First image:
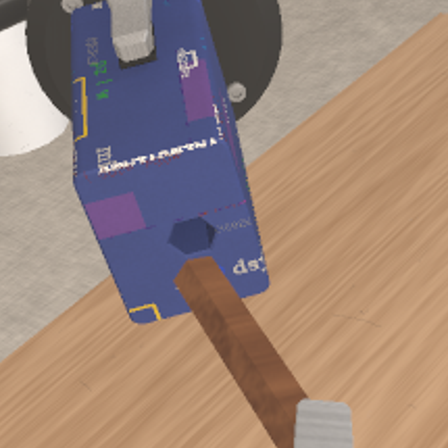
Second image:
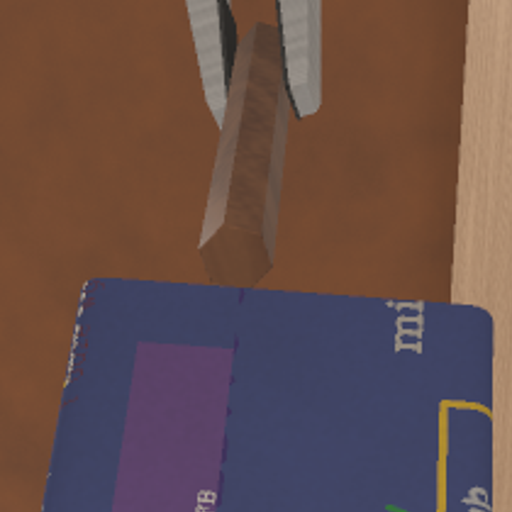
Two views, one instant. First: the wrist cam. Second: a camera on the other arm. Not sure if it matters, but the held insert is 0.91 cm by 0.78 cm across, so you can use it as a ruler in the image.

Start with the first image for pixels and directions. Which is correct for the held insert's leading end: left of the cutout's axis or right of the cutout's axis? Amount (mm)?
left, 0.1 mm

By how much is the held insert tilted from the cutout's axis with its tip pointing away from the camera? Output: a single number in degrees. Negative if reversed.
3

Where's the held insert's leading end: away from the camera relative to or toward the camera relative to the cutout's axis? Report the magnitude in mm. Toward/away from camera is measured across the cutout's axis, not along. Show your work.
The first image: tip at (197, 275), cutout at (192, 237)
The second image: tip at (235, 259), cutout at (290, 399)
Let g be the gap along the axis, d the offset away from the first image's camera, and s the offset to the right in the first image
s ≈ -0.1 mm
In the first image it looks 6.7 mm out along the axis: 0.64 g + 0.77 d = 6.7
In the second image it looks -7.9 mm across the axis (right is positive): 0.99 d + 0.17 s = -7.9
Solving: g = 20.0 mm, d = -8.0 mm
So: toward, 8.0 mm

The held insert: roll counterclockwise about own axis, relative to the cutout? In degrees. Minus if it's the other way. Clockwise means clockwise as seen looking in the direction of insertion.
-19

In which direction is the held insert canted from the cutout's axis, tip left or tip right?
left

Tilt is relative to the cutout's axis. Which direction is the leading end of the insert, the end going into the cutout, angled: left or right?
left
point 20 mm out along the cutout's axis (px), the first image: (202, 308)
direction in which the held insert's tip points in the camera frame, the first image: [-0.44, -0.51, 0.74]
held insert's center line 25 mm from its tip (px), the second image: (250, 158)
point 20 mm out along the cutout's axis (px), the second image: (302, 258)
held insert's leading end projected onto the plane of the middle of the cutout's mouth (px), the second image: (219, 400)
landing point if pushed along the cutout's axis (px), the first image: (187, 205)
